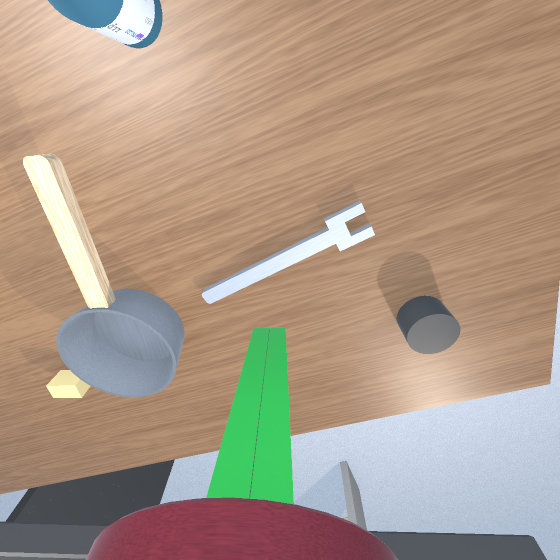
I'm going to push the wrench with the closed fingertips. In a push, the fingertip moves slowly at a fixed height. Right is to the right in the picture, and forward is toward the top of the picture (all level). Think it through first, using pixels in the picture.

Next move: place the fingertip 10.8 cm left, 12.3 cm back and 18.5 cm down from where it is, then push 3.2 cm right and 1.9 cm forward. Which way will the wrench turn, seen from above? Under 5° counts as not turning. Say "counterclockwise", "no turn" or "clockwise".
Center of mass: [287, 257]
Path: [193, 313] to [217, 300]
Looking along the push, its line passes 0.8 cm right of the center of mass.
The fingertip meets that side 50° from head-on, so it slides along it, and the force ends up near the center of mass.
Answer: no turn
